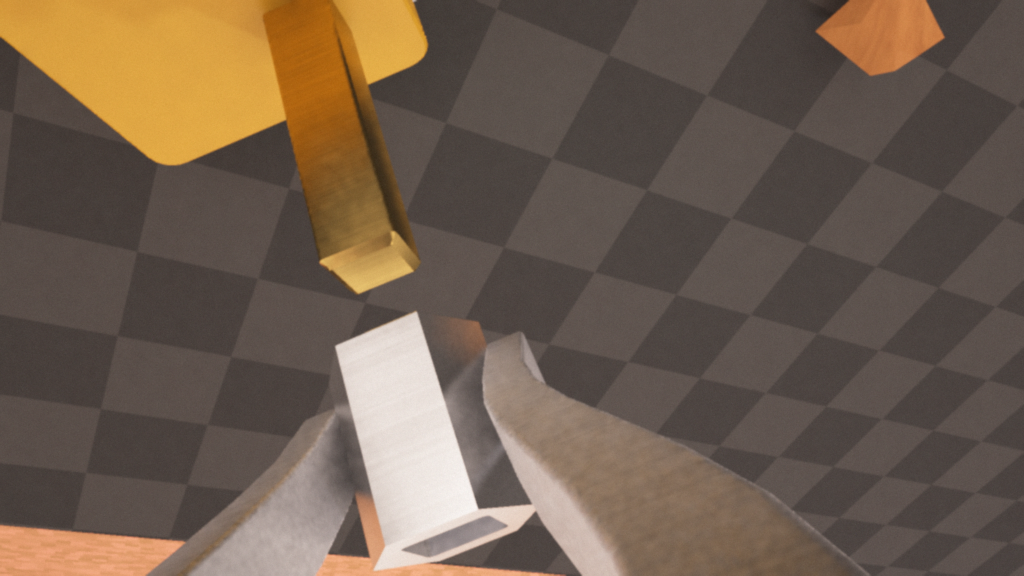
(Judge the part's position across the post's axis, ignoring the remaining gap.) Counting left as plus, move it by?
1.0 mm
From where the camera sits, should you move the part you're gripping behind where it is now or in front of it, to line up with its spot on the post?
In front
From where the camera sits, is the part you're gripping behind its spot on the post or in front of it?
Behind
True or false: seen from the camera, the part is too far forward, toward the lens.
False
